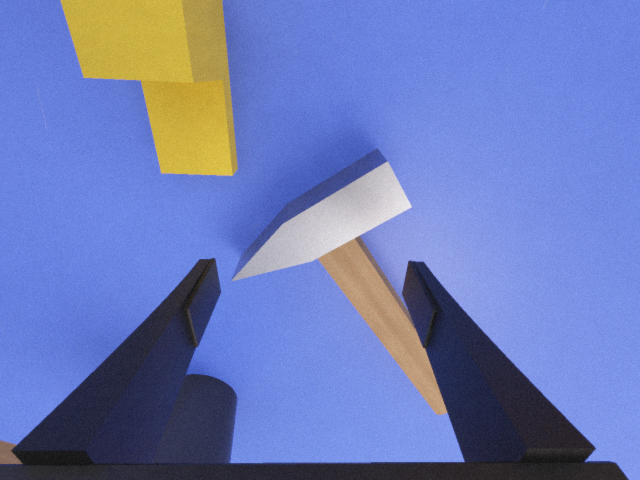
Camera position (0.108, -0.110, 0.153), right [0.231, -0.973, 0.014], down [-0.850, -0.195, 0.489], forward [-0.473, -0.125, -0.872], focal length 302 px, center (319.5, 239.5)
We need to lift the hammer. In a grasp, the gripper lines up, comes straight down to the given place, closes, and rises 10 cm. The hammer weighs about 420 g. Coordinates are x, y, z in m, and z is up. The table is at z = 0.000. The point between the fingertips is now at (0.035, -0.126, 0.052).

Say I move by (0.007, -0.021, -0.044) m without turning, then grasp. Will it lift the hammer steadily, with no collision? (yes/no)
no

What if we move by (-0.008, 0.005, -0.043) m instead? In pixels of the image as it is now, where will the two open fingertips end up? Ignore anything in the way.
(230, 240) and (371, 241)

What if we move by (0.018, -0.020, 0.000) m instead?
(273, 247) and (468, 249)

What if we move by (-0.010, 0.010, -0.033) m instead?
(215, 249) and (364, 251)

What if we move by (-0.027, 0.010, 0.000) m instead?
(191, 319) and (362, 320)
